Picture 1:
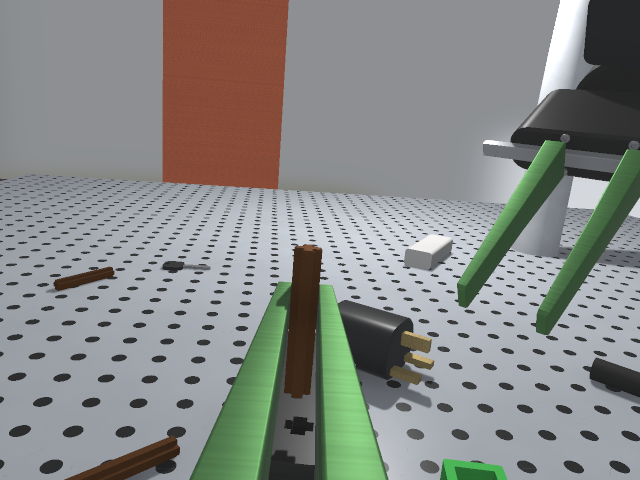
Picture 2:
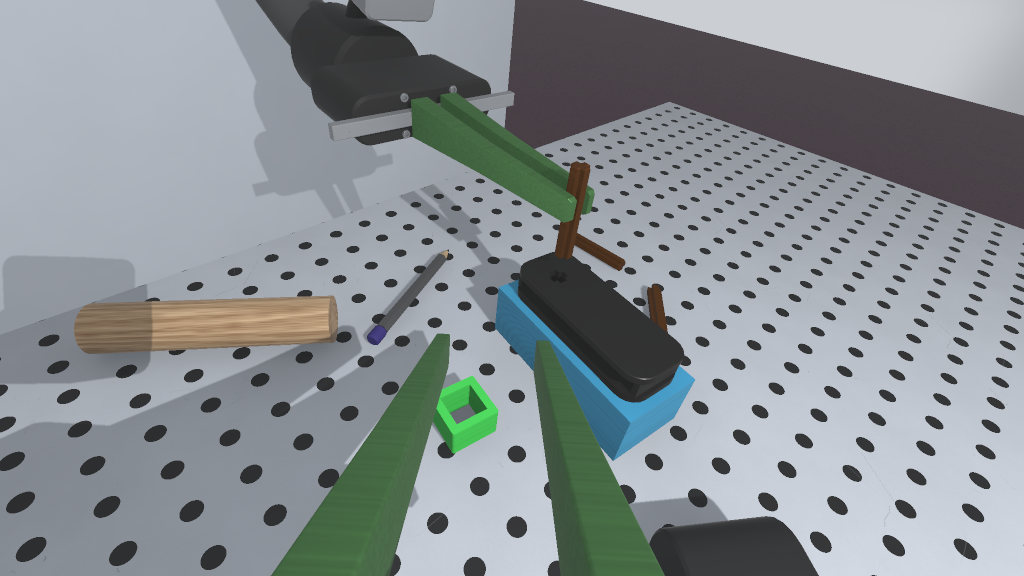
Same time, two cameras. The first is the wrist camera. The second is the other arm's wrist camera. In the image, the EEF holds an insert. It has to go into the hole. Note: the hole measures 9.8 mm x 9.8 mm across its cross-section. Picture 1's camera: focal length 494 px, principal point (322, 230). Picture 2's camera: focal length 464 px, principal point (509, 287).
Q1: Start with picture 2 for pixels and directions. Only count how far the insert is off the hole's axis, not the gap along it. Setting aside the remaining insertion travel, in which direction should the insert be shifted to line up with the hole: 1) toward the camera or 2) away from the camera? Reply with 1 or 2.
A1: 1

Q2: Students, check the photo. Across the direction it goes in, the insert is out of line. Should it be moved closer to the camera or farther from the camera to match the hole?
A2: Closer

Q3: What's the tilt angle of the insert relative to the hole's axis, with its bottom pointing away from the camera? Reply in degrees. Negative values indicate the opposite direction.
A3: 0
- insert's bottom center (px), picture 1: (297, 392)
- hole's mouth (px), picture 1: (299, 425)
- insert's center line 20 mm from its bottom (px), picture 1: (301, 336)
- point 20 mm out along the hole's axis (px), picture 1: (303, 372)
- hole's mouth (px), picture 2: (558, 276)
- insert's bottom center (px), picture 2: (563, 255)
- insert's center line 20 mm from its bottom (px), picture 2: (569, 221)
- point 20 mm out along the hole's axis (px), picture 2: (564, 245)
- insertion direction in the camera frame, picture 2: [-0.09, 0.75, 0.65]
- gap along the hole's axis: 13 mm
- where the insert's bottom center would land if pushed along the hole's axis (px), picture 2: (559, 274)
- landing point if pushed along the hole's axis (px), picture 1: (294, 426)
